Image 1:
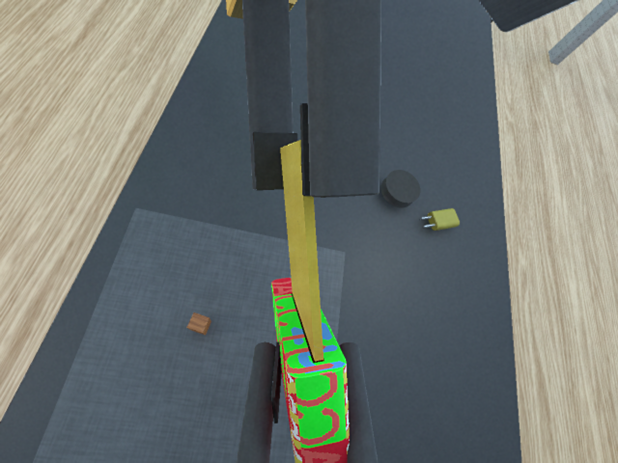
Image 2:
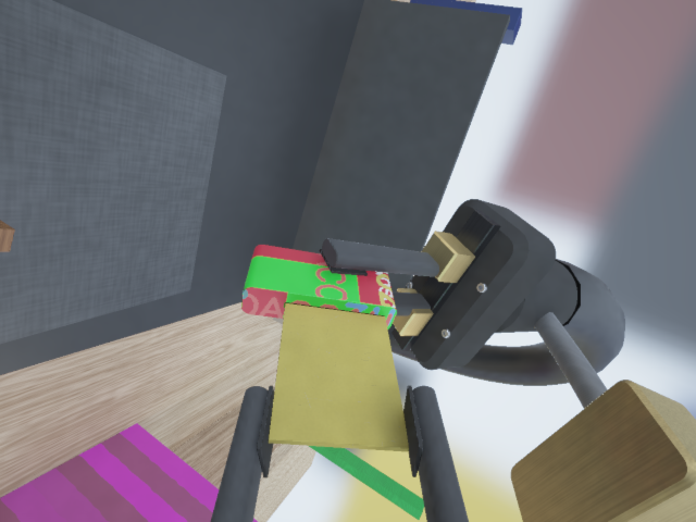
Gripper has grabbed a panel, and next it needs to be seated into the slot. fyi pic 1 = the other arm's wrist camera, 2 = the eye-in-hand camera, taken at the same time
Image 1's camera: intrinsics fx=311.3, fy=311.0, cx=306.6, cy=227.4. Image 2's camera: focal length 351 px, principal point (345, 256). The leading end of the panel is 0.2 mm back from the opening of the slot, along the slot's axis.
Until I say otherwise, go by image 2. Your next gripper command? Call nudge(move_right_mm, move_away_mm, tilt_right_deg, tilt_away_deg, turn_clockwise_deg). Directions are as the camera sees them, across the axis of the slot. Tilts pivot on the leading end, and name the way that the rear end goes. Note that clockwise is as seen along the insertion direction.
nudge(-0.2, 0.1, 0, 0, 0)
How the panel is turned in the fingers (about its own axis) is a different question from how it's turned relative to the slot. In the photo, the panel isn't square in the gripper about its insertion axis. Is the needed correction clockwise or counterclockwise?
Counterclockwise
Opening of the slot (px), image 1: (304, 320)
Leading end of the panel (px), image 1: (304, 320)
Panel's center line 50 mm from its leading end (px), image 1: (292, 156)
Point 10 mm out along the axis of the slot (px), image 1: (302, 290)
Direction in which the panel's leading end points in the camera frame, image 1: [0.07, 0.97, 0.22]
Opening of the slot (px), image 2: (335, 311)
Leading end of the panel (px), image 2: (336, 311)
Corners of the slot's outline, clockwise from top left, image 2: (284, 301), (385, 315), (383, 320), (283, 307)
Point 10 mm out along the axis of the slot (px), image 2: (336, 330)
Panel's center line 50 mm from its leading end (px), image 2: (340, 434)
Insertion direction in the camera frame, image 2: [-0.05, -0.59, 0.80]
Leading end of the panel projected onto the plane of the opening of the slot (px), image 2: (336, 311)
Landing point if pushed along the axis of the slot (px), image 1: (304, 320)
